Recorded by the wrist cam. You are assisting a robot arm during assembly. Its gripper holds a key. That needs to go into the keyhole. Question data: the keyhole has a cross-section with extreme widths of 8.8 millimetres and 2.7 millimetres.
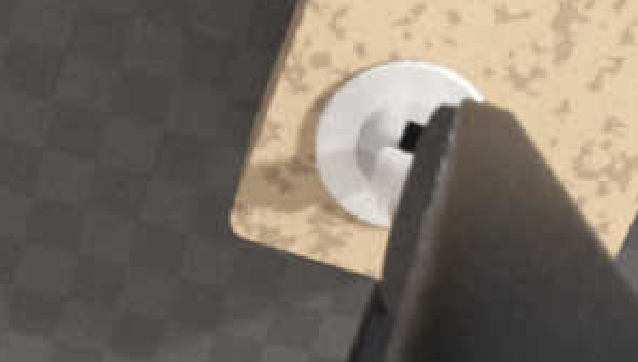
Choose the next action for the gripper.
Swing the key's tail end 8 deg left and 20 deg away from the camera, pivoting on its tip. Move the key 4 mm right and 3 mm towards the camera. Then push it straight in.
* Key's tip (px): [380, 174]
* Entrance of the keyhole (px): [405, 148]
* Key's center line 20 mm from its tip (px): [401, 188]
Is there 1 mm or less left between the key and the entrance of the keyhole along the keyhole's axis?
Yes
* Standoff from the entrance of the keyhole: 1 mm
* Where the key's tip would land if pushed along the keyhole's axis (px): [380, 173]
